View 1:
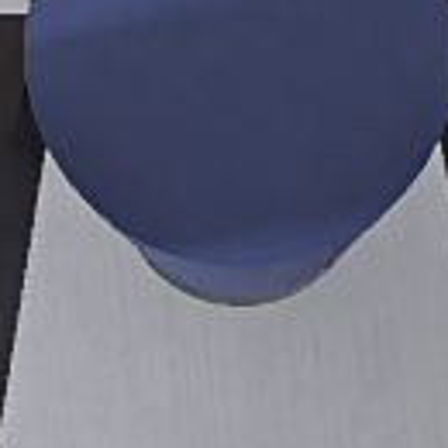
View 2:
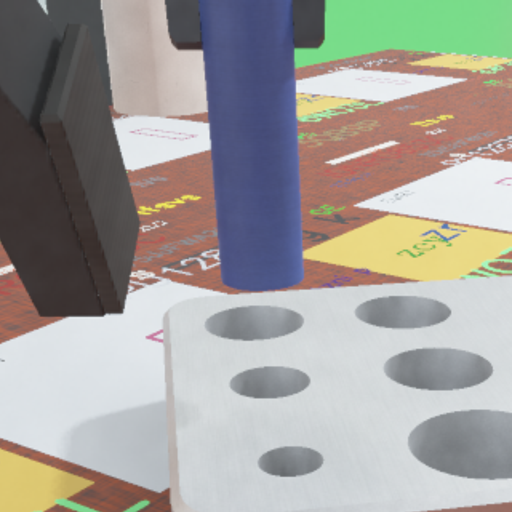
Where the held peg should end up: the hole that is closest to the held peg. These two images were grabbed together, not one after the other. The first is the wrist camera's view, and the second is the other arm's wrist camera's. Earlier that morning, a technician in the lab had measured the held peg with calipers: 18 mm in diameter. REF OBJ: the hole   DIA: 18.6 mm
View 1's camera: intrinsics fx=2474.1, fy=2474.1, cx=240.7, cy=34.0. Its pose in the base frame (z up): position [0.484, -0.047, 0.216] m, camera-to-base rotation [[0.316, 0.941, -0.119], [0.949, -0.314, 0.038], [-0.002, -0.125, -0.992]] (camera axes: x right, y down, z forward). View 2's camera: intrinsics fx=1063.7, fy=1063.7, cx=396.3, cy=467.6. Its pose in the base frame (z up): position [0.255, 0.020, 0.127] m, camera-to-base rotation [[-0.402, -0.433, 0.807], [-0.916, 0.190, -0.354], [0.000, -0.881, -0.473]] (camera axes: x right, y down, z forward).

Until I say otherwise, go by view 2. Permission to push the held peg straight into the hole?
Yes. It's lined up and straight, so push it straight in.
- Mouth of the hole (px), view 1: (241, 183)
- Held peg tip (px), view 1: (243, 159)
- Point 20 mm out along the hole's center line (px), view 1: (240, 164)
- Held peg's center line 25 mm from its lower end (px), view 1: (242, 125)
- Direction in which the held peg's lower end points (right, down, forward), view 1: [0.00, 0.12, 0.99]
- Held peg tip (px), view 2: (262, 277)
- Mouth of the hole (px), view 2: (270, 381)
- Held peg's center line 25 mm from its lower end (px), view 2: (255, 161)
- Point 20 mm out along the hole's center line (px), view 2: (264, 298)
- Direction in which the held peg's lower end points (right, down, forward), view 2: [0.00, 0.88, 0.47]
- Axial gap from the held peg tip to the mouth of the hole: 24.8 mm
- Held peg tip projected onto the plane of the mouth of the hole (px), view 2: (269, 381)
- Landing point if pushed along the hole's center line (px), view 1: (243, 183)
